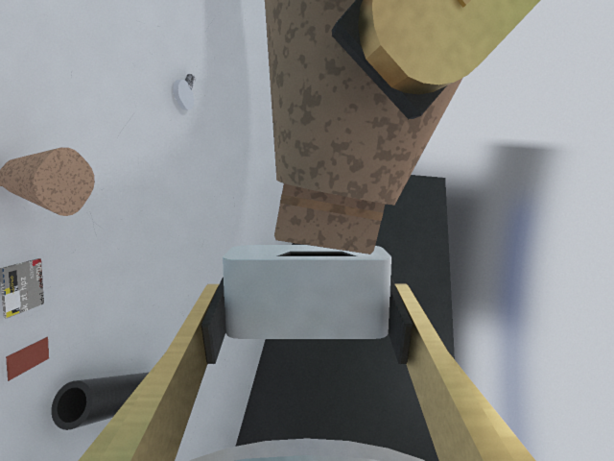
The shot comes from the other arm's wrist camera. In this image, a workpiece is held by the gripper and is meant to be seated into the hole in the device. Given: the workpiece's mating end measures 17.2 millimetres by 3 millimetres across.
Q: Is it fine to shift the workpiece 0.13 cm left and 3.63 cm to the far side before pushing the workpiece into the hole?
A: Not yet. Swing the workpiece's rear end 11.1 deg left, pivoting on its tip. Twist it 11.4 deg clockwise, as seen from its rear end. Then make that move, and guide it straight in.

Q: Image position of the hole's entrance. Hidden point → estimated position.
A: (316,253)

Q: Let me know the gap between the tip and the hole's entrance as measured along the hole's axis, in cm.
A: 1.03

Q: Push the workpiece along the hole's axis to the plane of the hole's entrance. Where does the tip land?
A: (322,303)

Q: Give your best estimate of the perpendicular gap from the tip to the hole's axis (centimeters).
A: 3.63
